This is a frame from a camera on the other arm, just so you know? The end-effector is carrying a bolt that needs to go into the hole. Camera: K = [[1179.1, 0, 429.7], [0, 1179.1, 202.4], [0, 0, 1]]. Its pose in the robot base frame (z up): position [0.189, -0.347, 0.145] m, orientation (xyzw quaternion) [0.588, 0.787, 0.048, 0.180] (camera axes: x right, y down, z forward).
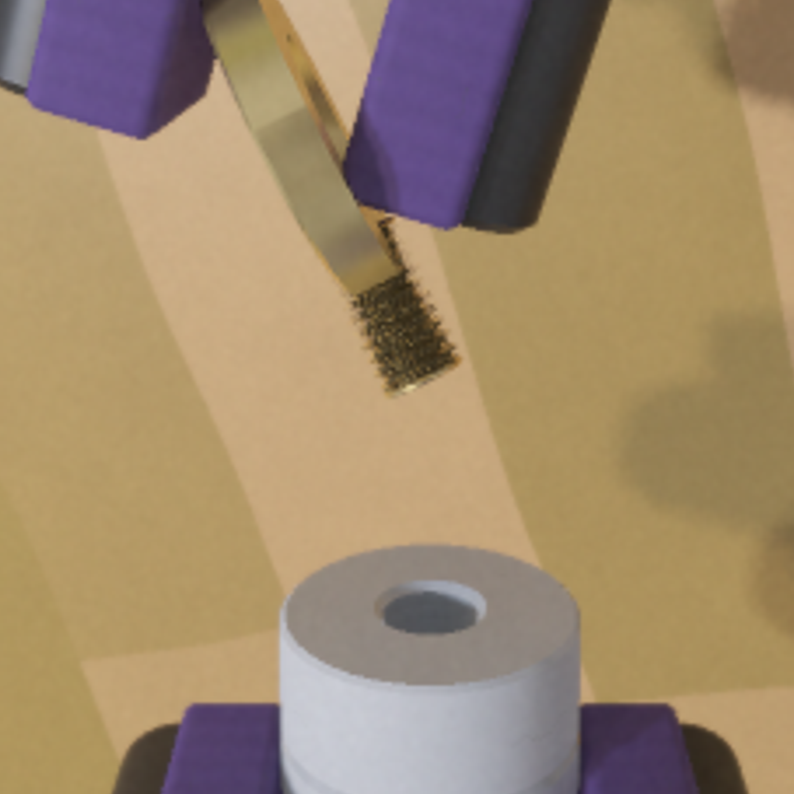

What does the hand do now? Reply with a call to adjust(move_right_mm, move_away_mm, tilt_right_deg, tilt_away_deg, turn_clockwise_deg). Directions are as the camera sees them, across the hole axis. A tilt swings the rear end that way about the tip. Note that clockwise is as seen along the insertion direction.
adjust(0.4, 6.7, 26, -9, 0)

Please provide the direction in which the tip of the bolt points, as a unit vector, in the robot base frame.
[0.71, 0.69, 0.17]

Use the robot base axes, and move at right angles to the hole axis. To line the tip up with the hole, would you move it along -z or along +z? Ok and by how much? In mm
-z, 6.6 mm

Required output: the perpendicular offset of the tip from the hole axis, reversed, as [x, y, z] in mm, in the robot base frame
[1.3, -0.9, -6.6]

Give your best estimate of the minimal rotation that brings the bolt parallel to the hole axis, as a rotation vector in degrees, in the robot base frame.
[3, 3, -27]

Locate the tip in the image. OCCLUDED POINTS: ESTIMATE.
(424,379)

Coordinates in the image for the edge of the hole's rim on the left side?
(382,606)

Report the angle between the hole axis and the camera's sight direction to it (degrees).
63 degrees

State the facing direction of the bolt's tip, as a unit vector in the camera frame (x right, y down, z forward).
[0.43, 0.90, -0.01]

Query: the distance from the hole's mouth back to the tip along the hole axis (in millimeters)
19.4 mm

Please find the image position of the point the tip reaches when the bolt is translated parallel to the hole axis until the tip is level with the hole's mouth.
(425,653)

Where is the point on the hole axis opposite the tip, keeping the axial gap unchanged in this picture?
(430,352)

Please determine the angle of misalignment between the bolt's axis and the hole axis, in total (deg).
27 degrees
